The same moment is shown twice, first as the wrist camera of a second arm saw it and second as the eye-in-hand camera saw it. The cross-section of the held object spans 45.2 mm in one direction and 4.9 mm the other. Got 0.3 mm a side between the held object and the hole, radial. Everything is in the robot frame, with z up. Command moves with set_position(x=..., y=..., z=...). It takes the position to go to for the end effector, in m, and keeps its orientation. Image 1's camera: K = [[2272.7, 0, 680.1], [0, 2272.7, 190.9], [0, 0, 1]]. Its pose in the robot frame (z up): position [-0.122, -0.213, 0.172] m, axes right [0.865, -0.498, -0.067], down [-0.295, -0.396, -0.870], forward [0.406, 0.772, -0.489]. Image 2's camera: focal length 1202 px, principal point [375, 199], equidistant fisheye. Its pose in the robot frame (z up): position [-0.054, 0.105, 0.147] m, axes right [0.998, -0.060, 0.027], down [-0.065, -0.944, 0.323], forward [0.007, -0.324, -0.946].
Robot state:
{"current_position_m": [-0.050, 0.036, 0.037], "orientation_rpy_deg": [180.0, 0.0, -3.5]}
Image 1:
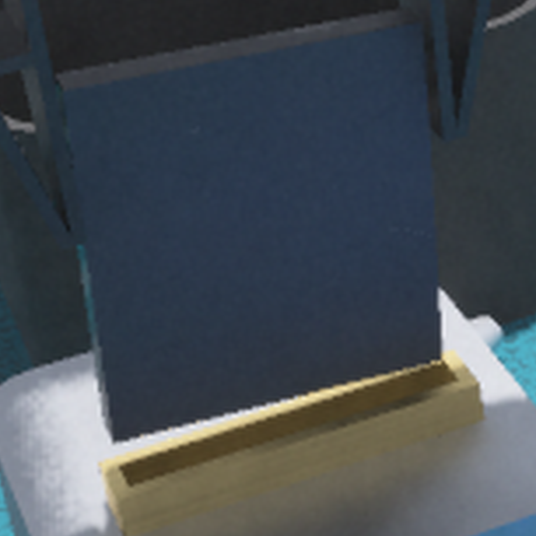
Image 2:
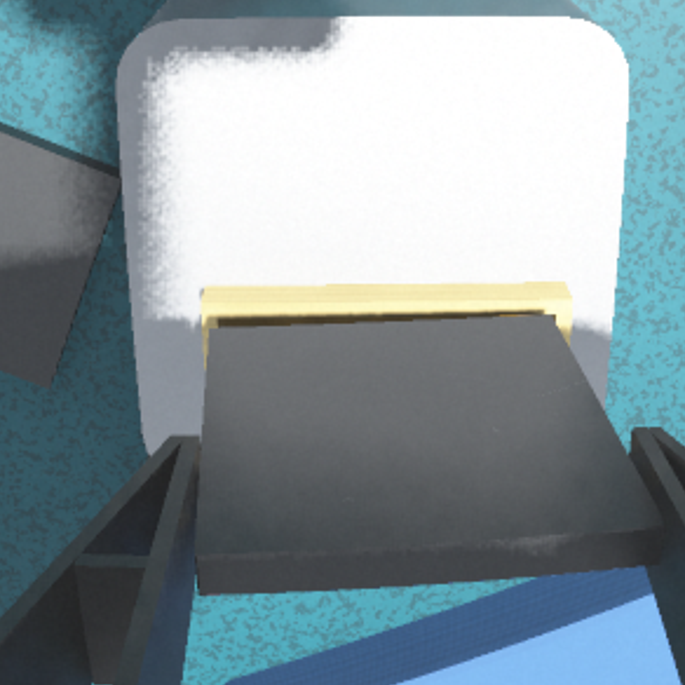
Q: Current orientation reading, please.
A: [180.0, 0.0, -3.5]
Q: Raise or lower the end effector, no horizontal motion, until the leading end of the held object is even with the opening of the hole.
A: set_position(x=-0.050, y=0.036, z=0.033)
